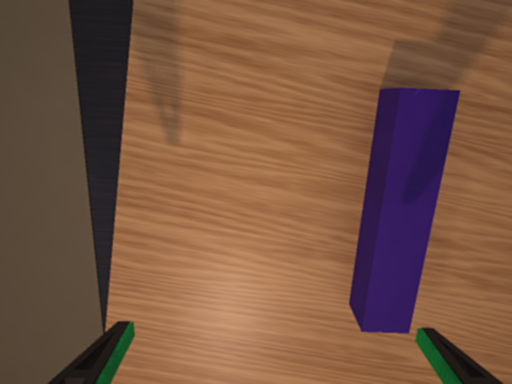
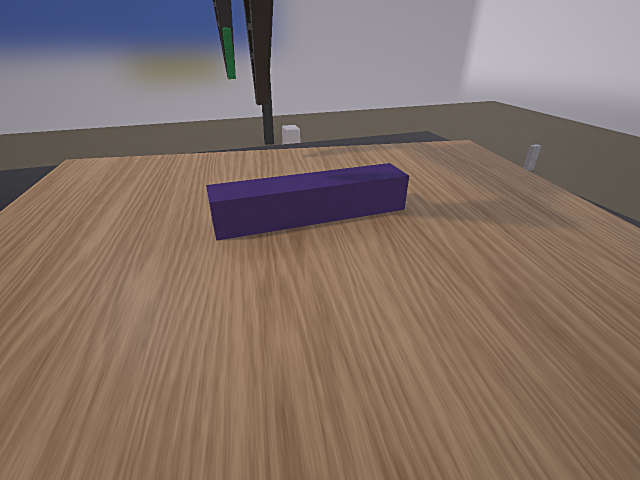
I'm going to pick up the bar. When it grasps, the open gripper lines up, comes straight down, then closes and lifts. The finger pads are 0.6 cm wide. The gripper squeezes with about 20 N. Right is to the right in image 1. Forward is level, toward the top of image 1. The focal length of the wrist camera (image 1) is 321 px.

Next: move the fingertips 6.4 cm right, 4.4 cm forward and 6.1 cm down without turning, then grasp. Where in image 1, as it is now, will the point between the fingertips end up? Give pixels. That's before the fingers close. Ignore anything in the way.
(397, 174)

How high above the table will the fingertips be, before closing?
0.8 cm

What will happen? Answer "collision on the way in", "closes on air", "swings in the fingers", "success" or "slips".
success

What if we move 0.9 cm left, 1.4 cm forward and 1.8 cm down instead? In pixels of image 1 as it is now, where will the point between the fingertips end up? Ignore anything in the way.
(251, 271)

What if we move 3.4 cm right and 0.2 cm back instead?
(369, 334)

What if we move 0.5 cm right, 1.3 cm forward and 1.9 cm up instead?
(297, 340)
